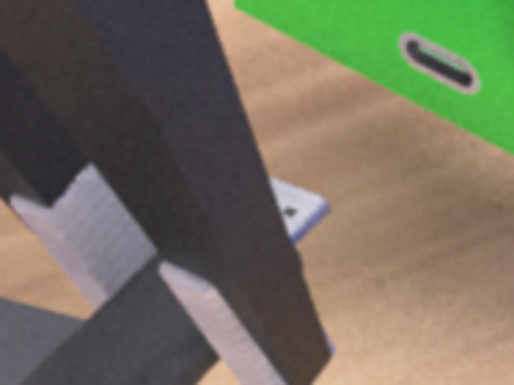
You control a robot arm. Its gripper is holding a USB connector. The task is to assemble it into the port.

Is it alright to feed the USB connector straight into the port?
Not yet. Swing the USB connector's tail end 2.5 degrees up in the image, pivoting on its tip. Twist it 9.6 degrees clockwise, as seen from its tail end. Move the USB connector 0.5 mm up in the image and 0.8 mm towards the camera. Then slide it straight in.
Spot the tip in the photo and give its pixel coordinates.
(300,194)
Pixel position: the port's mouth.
(438,63)
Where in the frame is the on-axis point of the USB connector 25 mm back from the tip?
(129,363)
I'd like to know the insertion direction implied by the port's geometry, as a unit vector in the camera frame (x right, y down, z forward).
[0.60, -0.62, 0.50]
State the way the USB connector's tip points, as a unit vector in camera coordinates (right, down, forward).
[0.58, -0.66, 0.48]
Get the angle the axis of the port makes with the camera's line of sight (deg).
54.4 degrees
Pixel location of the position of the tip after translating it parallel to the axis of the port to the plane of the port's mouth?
(439,70)
